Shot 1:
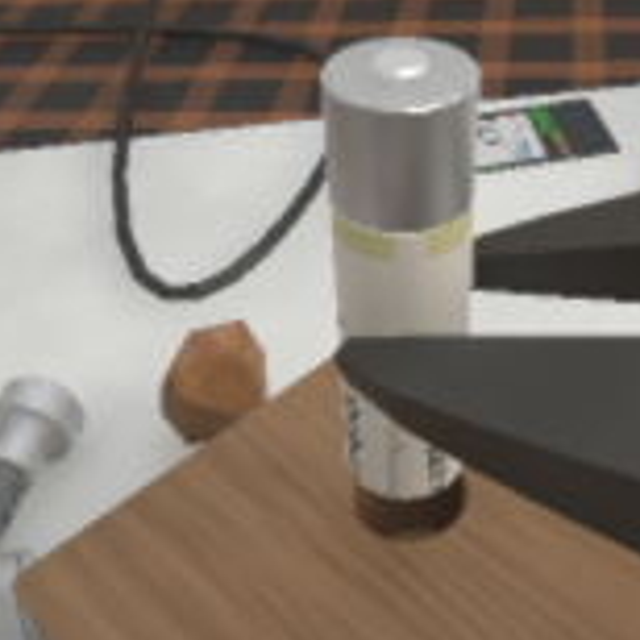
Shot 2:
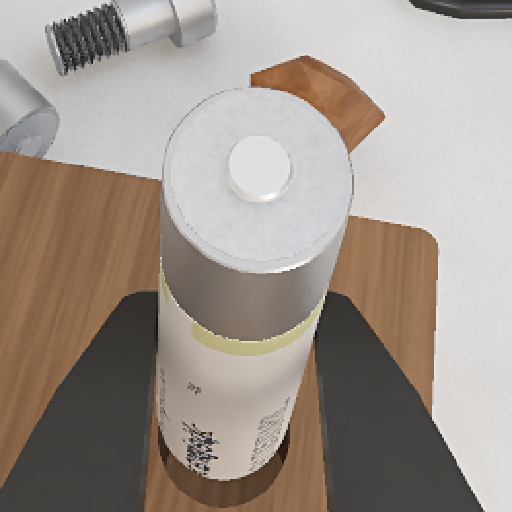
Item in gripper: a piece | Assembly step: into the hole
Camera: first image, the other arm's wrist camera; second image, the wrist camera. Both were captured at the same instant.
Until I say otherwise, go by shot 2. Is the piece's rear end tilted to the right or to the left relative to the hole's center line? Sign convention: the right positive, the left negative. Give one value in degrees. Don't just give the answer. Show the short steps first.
Leading end at (223, 401)
50 mm back along its center line: (247, 240)
If it were straight, that would be at (221, 218)
The difference has a component of 25.7 px to the right
At about 9.53 px/mm, that's 25.7 / 9.53 = 2.7 mm
Its rear end leans asin(2.7 / 50) = 3° that way, so its leading end points to the left
Answer: +3
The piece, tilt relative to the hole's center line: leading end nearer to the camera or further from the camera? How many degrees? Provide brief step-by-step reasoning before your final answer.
If it were straight, the piece would be seen about 19° from end-on
It's seen about 17° from end-on
Its rear end leans 19 - 17 = 2° nearer to the camera, so its leading end points further from the camera
Answer: Further, 2°
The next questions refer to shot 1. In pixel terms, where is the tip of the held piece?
(404, 454)
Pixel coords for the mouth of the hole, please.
(409, 494)
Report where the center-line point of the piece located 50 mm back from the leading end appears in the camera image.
(401, 181)
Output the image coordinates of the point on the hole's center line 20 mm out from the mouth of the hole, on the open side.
(400, 409)
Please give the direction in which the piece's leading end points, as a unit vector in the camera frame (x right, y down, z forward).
[0.01, 0.76, 0.65]
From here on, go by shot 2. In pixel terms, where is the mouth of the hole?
(223, 428)
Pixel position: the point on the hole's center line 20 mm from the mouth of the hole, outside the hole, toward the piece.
(223, 372)
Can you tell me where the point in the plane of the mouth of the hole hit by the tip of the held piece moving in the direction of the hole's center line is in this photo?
(223, 428)
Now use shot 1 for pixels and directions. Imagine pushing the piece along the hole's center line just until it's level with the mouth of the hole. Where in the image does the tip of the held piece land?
(409, 494)
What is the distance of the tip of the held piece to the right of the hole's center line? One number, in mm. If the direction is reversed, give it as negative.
-0.1
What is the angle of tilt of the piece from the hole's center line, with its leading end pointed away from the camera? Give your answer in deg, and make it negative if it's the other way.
-1
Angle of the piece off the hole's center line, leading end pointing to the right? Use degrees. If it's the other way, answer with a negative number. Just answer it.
-4
